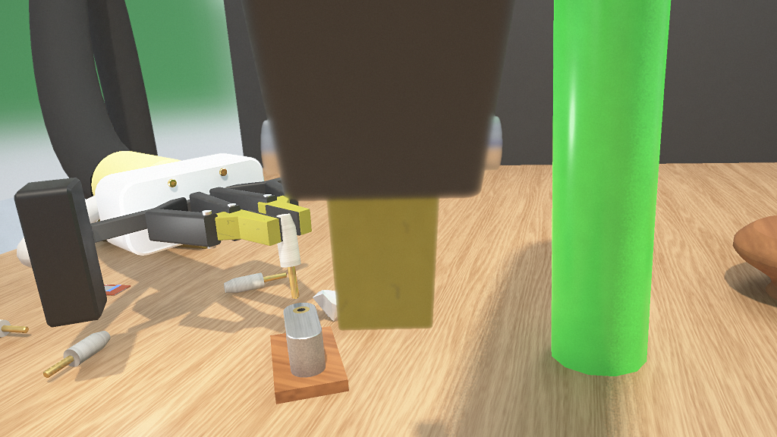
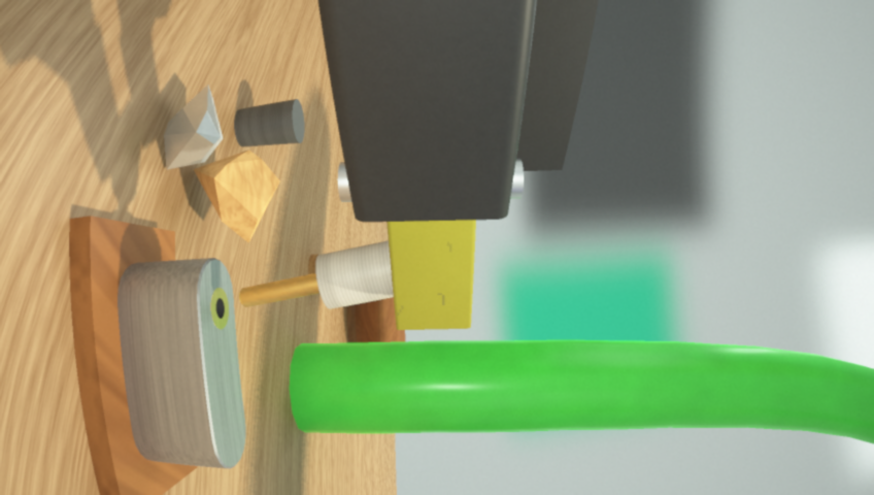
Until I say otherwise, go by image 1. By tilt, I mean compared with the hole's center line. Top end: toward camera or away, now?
away
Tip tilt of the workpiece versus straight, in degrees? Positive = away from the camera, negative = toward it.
-7.7°
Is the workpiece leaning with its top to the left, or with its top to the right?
Top to the left
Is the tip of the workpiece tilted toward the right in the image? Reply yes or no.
yes
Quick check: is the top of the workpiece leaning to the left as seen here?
Yes.
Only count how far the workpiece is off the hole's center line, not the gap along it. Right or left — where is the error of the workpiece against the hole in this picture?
Left
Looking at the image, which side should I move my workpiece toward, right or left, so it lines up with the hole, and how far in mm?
Right, 2.1 mm
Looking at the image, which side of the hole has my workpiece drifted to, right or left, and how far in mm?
Left, 2.1 mm
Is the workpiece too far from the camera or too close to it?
Too far from the camera, by 2.0 mm.
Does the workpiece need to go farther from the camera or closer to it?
Closer to the camera, by 2.0 mm.
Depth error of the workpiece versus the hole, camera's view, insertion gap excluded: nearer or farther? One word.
farther
